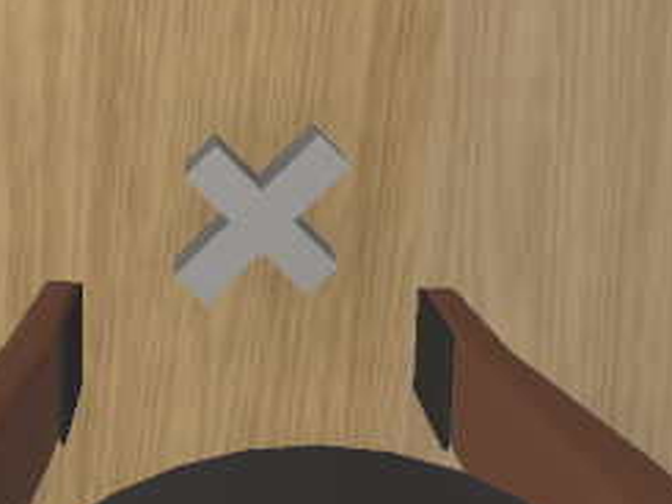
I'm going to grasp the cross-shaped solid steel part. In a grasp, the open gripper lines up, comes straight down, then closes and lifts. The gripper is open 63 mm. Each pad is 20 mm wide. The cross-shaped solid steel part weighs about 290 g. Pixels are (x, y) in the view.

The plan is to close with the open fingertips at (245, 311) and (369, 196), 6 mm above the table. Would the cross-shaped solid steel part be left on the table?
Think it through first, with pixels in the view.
Way in: clear.
The fingers overlap it by 14 mm from their tips.
Width at the pads: 15 mm
Once gripped, the pads press on it head-on.
Weight: about 290 g
Center of mass: (259, 212), 25 mm horizontally from the middle of where it's gripped
The pads can hold that.
Answer: No
